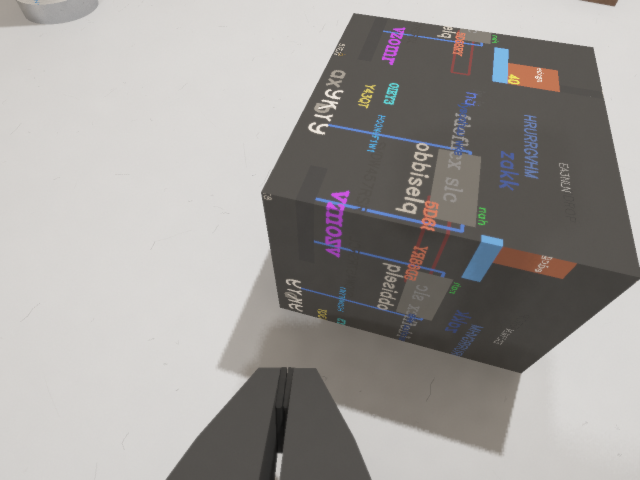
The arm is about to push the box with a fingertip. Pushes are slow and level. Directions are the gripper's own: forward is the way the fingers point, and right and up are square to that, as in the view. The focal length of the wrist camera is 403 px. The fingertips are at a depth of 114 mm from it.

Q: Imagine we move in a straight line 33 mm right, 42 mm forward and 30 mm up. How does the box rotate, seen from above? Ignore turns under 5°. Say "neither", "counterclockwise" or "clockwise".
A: neither

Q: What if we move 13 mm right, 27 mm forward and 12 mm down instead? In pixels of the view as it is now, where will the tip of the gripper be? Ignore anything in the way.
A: (330, 368)
